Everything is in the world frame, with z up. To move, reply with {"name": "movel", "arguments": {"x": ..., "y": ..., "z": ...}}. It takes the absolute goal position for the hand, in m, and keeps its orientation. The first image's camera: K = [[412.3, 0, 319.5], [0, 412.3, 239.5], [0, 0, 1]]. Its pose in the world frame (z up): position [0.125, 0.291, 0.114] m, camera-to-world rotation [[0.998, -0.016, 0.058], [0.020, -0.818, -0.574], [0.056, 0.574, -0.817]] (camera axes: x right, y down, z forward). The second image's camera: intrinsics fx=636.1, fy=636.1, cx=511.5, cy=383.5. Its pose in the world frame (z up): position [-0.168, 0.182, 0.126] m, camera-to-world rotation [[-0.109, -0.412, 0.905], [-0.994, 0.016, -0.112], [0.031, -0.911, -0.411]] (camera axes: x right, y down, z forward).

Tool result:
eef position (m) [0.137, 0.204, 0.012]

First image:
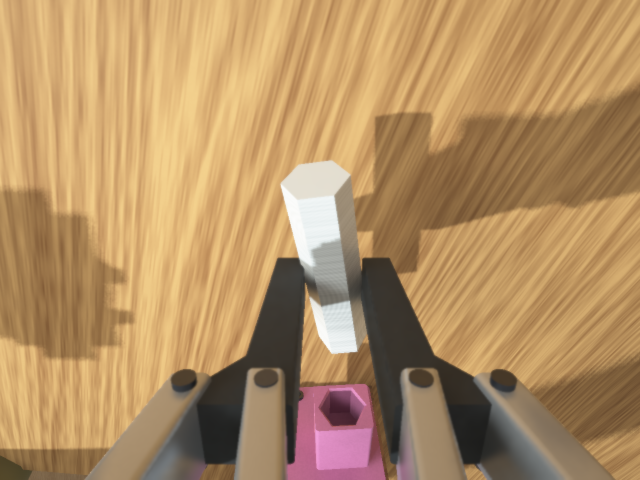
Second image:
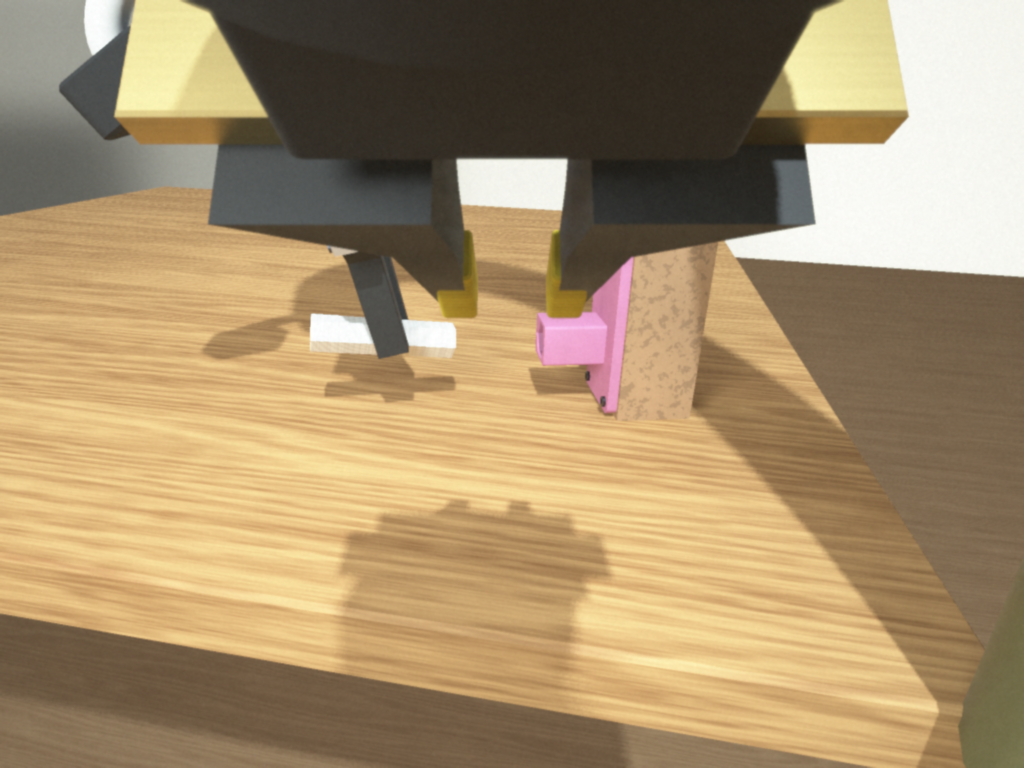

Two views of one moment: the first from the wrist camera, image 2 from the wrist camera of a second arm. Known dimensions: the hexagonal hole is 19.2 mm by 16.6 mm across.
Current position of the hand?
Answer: [0.137, 0.204, 0.012]
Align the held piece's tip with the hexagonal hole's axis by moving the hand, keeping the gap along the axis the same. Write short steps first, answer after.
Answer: Now at [0.137, 0.204, 0.012]
Move by [0.001, 0.000, 0.000]
x: 0.137 + 0.001 = 0.138
y: 0.204 + 0.000 = 0.204
z: 0.012 + 0.000 = 0.012
Answer: {"name": "movel", "arguments": {"x": 0.138, "y": 0.204, "z": 0.012}}
